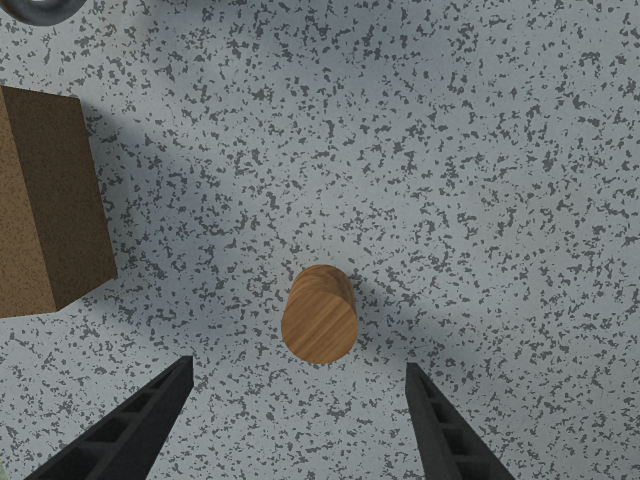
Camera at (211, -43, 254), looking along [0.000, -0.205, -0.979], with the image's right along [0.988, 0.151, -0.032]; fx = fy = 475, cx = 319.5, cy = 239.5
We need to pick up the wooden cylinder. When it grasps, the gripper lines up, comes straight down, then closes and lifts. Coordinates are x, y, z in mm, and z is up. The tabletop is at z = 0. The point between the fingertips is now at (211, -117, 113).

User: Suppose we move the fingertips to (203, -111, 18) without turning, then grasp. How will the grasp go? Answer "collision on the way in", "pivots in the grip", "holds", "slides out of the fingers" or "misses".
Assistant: slides out of the fingers

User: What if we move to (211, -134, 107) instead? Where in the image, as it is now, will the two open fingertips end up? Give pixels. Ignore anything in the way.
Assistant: (193, 407) and (394, 414)

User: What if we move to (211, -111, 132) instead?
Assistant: (175, 382) and (420, 390)

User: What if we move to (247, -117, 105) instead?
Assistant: (305, 377) and (509, 383)

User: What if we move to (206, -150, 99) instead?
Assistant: (182, 432) and (370, 438)
